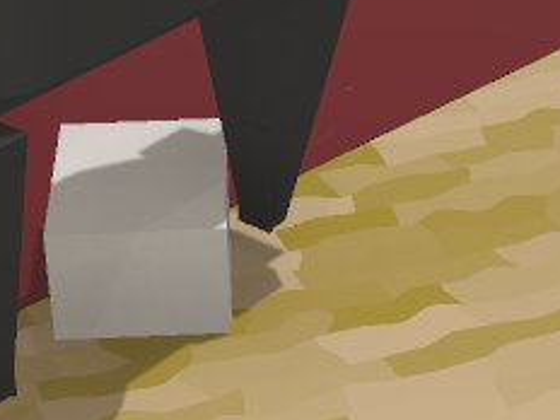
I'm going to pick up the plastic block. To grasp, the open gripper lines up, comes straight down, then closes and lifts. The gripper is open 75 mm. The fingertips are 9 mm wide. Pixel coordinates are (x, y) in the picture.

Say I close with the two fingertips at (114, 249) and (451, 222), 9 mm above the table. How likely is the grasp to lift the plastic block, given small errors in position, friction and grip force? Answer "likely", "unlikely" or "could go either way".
unlikely
